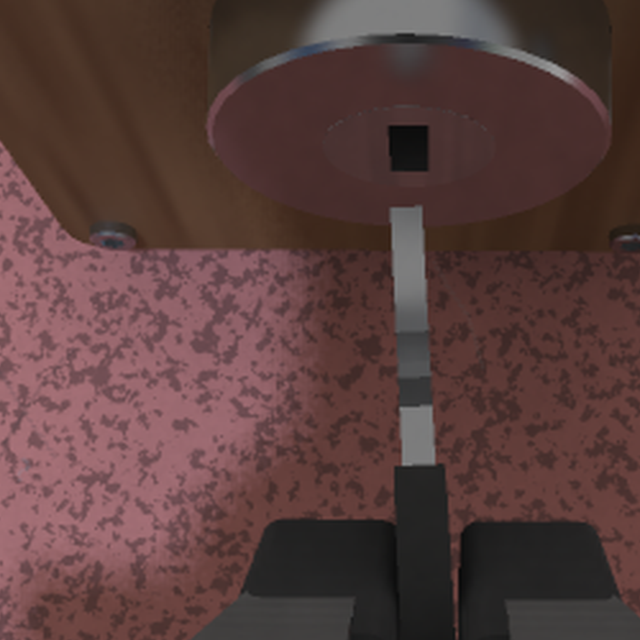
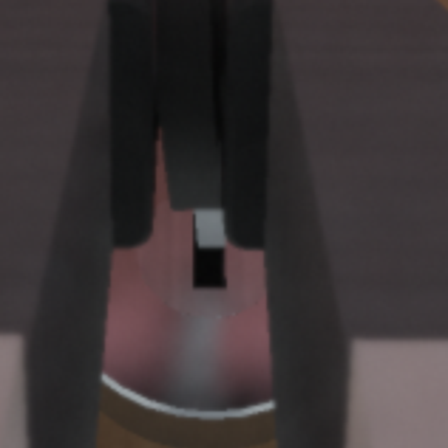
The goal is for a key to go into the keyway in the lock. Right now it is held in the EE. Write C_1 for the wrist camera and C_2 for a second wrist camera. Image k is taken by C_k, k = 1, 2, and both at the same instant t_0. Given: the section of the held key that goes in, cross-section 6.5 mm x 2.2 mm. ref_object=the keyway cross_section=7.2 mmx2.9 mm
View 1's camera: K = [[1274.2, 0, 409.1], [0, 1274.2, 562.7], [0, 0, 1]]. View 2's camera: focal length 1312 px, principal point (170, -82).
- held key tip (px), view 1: (406, 212)
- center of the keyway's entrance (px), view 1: (409, 148)
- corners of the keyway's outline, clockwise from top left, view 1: (387, 125), (429, 125), (428, 170), (390, 170)
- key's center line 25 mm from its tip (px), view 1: (423, 561)
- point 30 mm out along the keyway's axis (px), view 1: (403, 557)
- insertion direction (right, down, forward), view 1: [0.01, -0.99, 0.14]
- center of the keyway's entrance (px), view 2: (209, 250)
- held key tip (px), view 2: (211, 235)
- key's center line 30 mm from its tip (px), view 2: (192, 21)
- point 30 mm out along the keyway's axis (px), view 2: (216, 51)
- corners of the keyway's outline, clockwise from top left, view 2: (193, 213), (225, 213), (226, 289), (192, 288)
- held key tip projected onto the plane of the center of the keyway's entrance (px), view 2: (210, 265)
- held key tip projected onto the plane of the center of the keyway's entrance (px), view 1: (407, 139)
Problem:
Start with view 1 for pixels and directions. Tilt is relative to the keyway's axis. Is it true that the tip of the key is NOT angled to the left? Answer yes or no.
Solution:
no
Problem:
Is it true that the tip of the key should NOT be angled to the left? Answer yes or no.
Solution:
yes
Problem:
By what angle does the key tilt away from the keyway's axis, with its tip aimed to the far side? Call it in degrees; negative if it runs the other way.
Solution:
0
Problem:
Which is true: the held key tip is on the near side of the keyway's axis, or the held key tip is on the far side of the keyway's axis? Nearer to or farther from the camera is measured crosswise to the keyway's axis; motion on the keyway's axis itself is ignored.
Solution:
near side
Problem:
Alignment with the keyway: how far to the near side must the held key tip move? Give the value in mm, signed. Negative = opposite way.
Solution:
-1
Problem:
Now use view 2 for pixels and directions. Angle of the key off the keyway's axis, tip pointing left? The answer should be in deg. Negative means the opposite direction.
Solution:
-3
